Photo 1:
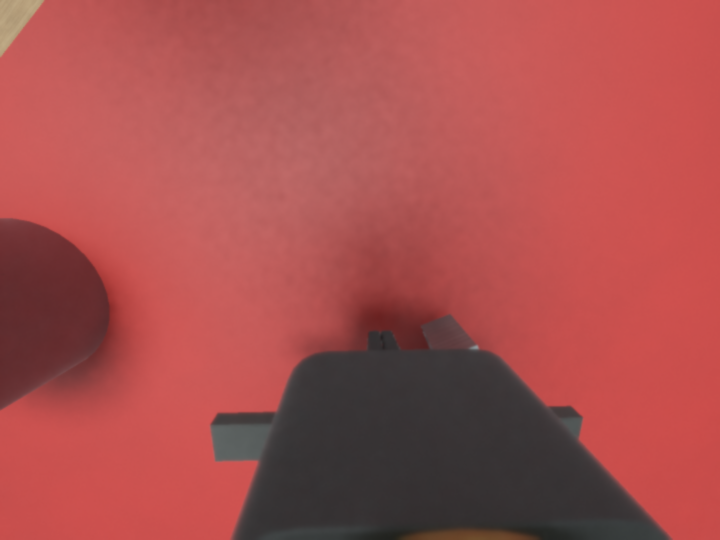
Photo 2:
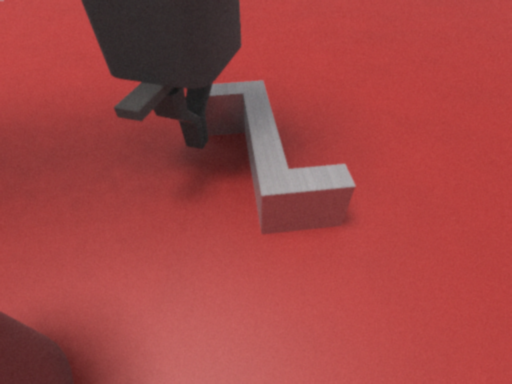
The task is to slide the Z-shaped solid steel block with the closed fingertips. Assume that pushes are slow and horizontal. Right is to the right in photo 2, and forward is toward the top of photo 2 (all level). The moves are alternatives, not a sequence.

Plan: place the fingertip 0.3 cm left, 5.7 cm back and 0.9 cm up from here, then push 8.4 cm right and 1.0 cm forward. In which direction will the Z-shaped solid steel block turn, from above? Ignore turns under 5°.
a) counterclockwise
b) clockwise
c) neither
a

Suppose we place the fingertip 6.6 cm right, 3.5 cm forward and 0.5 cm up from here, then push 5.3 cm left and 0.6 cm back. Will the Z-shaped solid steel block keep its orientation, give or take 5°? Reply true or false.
false

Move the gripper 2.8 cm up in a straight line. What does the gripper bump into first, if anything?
Nothing

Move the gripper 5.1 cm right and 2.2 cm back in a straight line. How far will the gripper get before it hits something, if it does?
About 2.9 cm

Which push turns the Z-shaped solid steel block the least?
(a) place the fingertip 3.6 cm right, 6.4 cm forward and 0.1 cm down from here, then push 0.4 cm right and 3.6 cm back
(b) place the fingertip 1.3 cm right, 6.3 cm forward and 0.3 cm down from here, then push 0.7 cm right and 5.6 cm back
(a)

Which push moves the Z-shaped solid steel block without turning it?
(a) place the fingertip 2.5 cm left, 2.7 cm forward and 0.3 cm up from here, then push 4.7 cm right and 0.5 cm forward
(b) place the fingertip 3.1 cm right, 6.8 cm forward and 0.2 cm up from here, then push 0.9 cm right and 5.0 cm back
(b)
